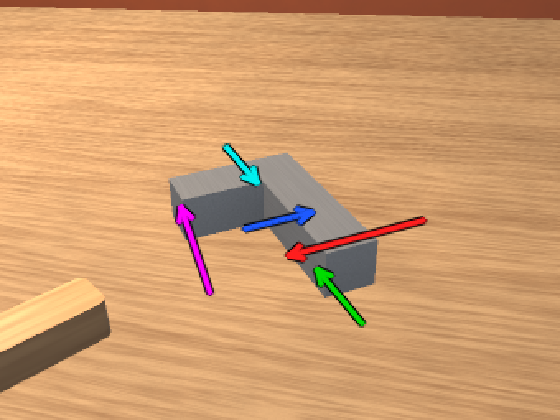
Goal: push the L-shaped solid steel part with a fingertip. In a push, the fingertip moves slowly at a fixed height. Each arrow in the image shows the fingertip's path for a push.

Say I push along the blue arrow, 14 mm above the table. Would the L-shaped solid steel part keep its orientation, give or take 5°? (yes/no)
no
